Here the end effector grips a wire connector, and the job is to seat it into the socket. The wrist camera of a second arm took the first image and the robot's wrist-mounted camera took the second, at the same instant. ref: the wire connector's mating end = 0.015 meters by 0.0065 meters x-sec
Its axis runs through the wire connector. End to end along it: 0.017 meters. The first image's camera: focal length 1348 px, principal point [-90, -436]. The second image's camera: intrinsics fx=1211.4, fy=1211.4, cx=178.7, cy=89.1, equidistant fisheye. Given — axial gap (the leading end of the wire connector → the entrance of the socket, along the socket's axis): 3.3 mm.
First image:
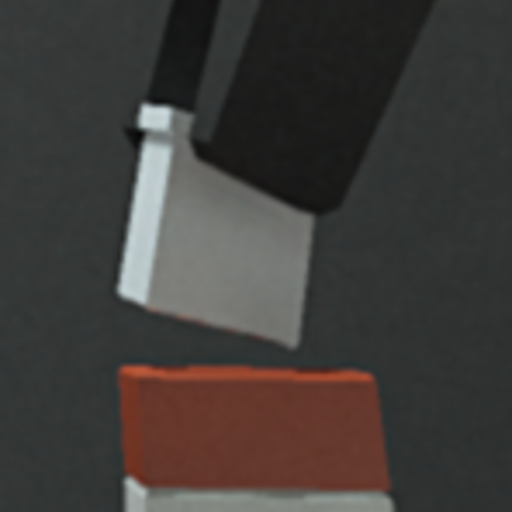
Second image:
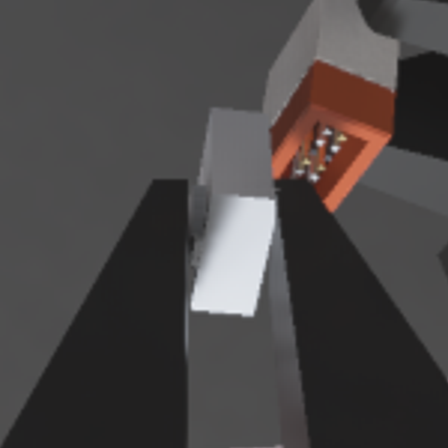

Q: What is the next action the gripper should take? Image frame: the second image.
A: Tilt the wire connector's back end 9° to the left and 12° further from the camera, pivoting on its leading end. Roll it 14° clockwise, as seen from its back end. Move the wire connector 10.3 mm to the right and 2.5 mm further from the camera. Then push it straight in.

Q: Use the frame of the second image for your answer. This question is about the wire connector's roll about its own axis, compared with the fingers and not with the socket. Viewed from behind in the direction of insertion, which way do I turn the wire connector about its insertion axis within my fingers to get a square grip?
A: Anticlockwise

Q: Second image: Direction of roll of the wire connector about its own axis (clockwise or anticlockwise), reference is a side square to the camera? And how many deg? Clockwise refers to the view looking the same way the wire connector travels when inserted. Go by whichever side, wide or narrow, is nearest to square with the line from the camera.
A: Clockwise, 11°

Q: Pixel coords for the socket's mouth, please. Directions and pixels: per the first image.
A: [241, 370]

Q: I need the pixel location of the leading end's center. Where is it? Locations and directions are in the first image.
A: [206, 322]

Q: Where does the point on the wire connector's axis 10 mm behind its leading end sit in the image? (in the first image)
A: [223, 206]

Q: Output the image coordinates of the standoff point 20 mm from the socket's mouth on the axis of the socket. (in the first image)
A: [218, 114]

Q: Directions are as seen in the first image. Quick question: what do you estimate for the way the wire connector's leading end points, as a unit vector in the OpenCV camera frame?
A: [-0.25, 0.89, -0.38]

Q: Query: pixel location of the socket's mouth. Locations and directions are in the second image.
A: [316, 169]

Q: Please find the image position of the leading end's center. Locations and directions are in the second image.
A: [229, 161]

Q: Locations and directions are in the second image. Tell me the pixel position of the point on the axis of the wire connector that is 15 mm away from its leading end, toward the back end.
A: [232, 245]

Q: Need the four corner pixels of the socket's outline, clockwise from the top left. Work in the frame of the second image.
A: [317, 120], [369, 141], [314, 214], [265, 195]

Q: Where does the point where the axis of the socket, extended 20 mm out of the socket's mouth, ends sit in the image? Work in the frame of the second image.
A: [296, 303]

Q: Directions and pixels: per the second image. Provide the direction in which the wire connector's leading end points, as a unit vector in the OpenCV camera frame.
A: [0.01, -0.55, 0.83]

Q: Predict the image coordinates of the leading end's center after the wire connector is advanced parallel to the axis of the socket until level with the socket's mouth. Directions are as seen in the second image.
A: [233, 141]

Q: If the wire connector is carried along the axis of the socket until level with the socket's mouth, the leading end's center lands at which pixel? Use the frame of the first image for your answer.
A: [209, 364]

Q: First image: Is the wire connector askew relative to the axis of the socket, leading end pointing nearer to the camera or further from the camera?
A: Further

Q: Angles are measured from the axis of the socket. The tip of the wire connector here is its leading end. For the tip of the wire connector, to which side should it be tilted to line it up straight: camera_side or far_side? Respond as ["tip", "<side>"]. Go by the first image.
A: ["tip", "camera_side"]
